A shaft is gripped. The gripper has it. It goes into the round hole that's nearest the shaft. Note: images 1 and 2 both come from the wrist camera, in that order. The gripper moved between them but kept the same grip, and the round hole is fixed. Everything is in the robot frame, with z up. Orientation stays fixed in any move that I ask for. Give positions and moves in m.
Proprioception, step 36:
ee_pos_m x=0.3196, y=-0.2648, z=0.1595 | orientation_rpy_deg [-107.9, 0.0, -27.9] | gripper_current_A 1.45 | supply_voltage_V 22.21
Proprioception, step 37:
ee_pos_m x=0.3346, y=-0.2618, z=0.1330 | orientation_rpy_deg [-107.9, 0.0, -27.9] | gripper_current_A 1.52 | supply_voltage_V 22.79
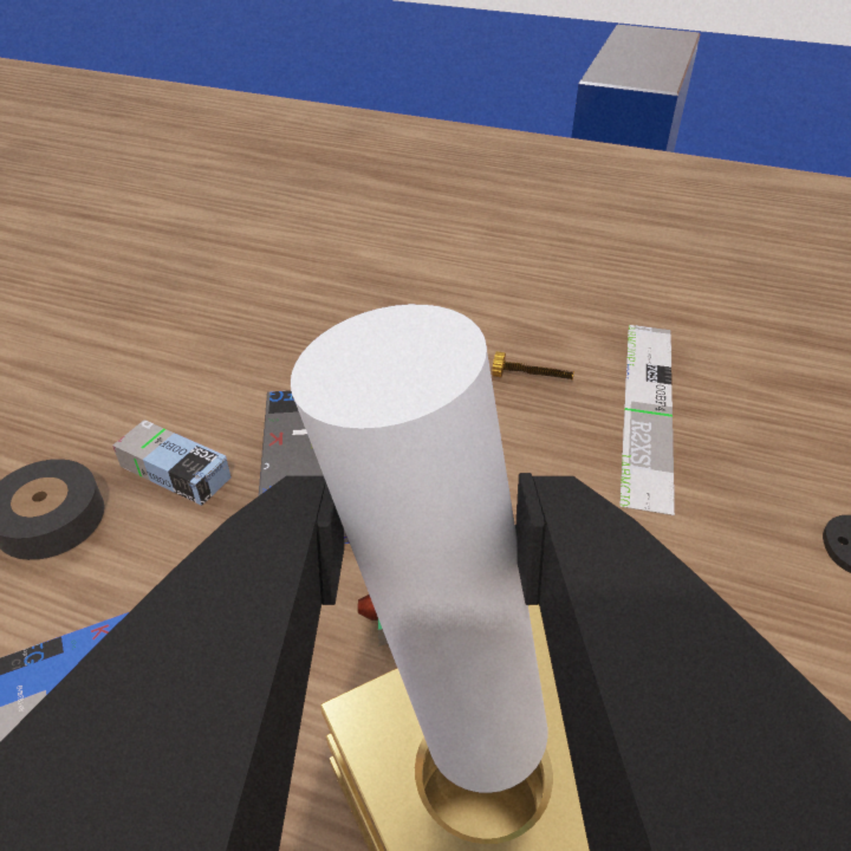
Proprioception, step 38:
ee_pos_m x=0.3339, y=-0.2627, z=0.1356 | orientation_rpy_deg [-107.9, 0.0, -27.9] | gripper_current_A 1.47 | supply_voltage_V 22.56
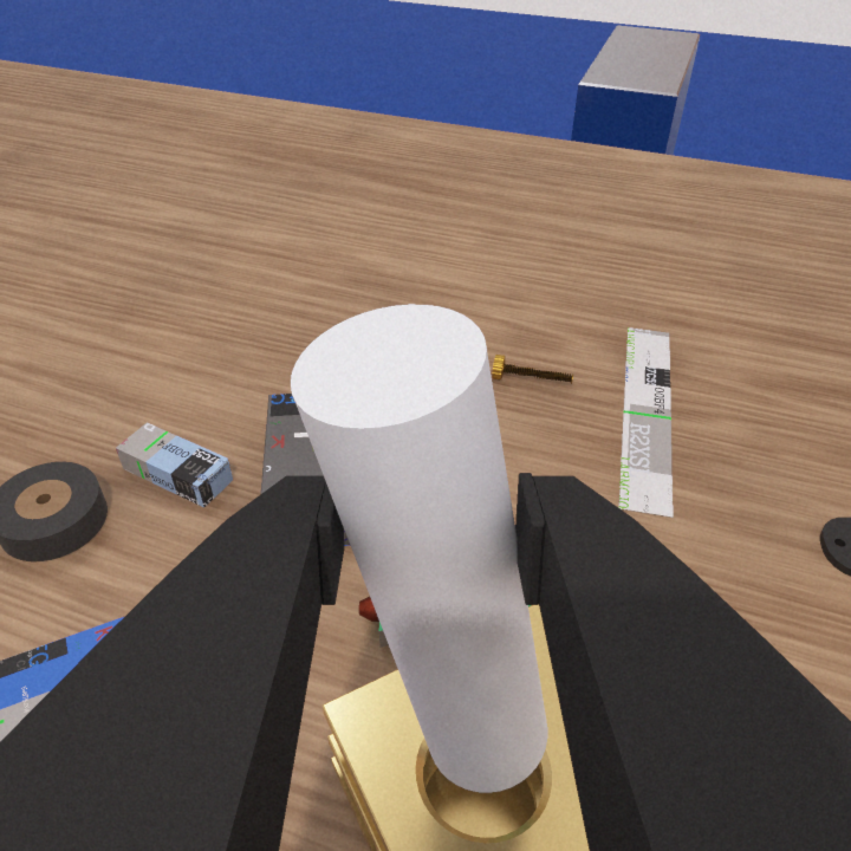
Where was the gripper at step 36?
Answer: x=0.3196, y=-0.2648, z=0.1595

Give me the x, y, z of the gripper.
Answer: x=0.3339, y=-0.2627, z=0.1356

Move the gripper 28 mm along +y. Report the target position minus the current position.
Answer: x=0.0000, y=0.0280, z=0.0000
